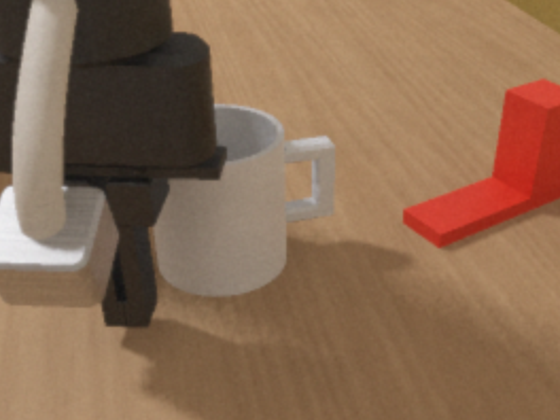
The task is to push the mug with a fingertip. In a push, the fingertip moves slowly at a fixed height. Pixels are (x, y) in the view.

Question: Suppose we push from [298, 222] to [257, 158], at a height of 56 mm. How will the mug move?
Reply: It slides, and turns counterclockwise by about 35° (seen from above).
